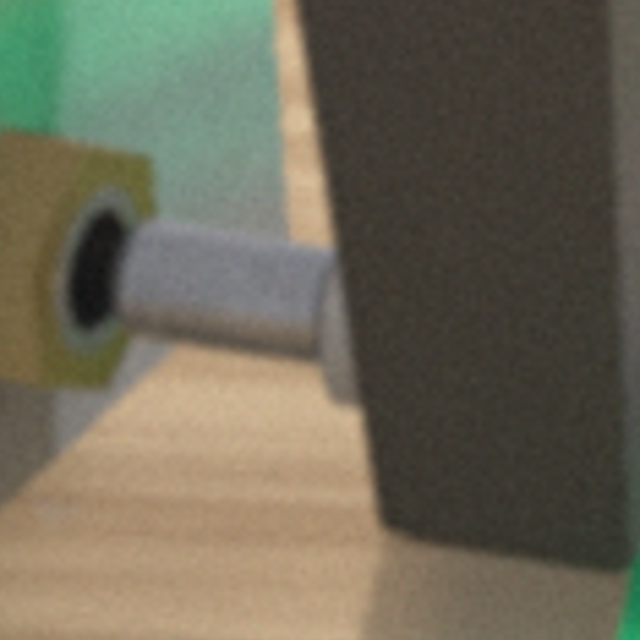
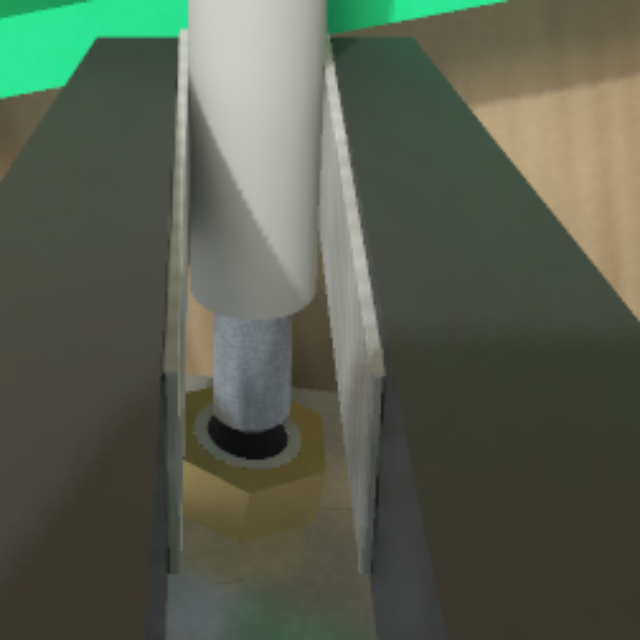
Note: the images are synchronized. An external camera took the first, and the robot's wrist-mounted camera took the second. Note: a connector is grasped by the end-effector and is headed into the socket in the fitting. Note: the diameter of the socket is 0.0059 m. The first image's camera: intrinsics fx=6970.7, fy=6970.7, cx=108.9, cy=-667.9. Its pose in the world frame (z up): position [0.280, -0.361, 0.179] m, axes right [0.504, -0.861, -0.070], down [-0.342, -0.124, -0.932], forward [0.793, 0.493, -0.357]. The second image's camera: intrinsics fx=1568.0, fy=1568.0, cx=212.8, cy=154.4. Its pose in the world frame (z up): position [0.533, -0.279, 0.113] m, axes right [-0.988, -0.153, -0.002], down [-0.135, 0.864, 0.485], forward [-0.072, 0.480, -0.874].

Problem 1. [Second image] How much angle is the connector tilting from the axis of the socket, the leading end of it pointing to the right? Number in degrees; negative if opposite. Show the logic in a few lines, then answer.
Leading end at (251, 416)
30 mm back along its center line: (256, 26)
If it were straight, that would be at (331, 37)
The difference has a component of 75.0 px to the left
At about 16.09 px/mm, that's 75.0 / 16.09 = 4.7 mm
Its rear end leans asin(4.7 / 30) = 9° that way, so its leading end points to the right
So: 9
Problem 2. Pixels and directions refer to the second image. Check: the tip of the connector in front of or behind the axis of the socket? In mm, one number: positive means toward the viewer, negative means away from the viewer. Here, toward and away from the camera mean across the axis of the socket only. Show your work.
The second image: leading end at (251, 416), socket at (247, 433)
The first image: leading end at (126, 276), socket at (97, 270)
Let g be the gap along the axis, d the offset away from the second image's camera, and s the offset to the right in the second image
s ≈ 0.0 mm
In the second image it looks 1.2 mm out along the axis: 0.78 g + 0.62 d = 1.2
In the first image it looks 0.0 mm across the axis (down is positive): 0.91 d + 0.41 s = 0.0
Solving: g = 1.5 mm, d = 0.0 mm
So: 0.0
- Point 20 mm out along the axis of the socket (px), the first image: (484, 356)
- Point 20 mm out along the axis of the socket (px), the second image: (297, 195)
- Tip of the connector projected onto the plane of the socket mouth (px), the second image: (247, 433)
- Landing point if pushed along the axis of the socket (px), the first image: (97, 270)
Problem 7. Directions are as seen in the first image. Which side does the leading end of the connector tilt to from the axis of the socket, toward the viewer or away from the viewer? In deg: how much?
8° toward
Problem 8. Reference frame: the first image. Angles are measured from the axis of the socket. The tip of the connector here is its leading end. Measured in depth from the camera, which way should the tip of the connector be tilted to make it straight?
Away from the camera
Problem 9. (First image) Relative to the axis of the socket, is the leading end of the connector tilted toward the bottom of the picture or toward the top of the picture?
Down
